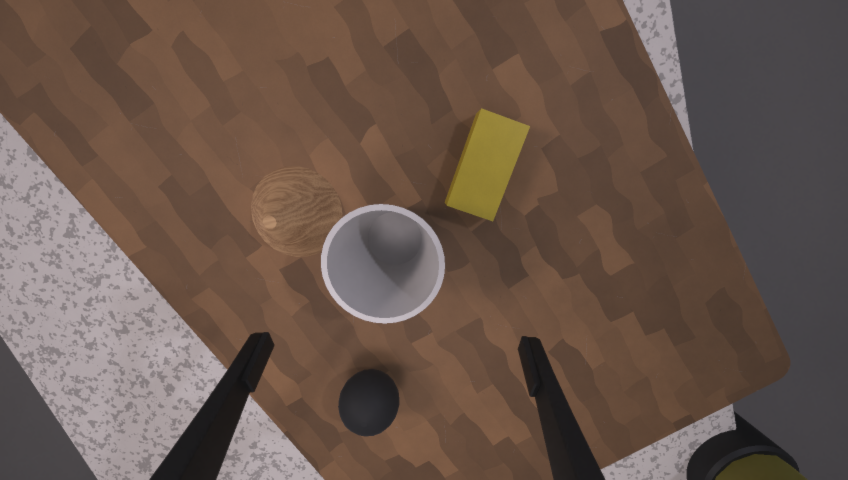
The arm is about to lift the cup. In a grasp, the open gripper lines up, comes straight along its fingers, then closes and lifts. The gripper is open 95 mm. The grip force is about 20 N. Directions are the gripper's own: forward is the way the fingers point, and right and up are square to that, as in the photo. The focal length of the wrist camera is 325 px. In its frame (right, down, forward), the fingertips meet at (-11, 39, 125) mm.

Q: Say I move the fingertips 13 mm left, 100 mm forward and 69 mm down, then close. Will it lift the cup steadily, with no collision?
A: No

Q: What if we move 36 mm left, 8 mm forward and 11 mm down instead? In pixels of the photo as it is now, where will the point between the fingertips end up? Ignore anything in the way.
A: (314, 338)

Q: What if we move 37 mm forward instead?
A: (401, 272)

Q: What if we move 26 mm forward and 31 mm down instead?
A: (402, 332)

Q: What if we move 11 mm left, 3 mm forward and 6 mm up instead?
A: (365, 324)

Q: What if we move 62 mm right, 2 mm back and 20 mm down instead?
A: (547, 376)

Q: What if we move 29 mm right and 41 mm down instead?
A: (462, 395)

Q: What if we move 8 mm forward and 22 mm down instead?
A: (398, 354)

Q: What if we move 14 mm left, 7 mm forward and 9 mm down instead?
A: (363, 338)
